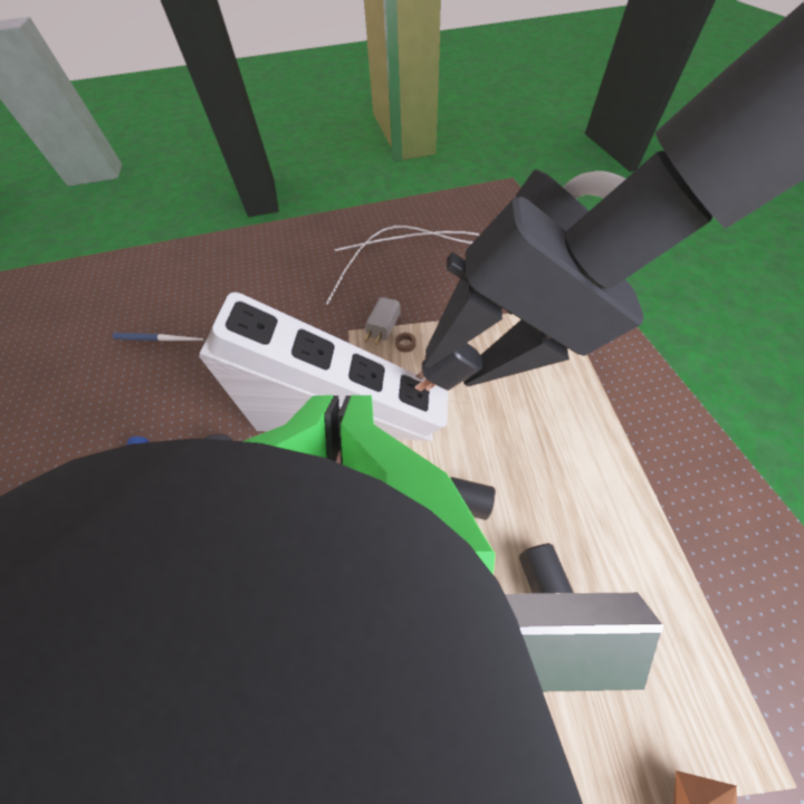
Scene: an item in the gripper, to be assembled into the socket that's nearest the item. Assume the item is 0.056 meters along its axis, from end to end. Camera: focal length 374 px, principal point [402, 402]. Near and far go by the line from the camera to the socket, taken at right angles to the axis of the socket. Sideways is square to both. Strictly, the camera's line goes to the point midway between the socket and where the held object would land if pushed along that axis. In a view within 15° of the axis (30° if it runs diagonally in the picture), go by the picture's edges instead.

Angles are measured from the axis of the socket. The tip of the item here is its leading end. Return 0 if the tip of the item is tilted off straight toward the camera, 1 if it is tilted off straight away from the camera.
0
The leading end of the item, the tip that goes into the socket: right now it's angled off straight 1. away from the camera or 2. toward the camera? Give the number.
2
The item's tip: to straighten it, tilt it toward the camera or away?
Away, by 7°.
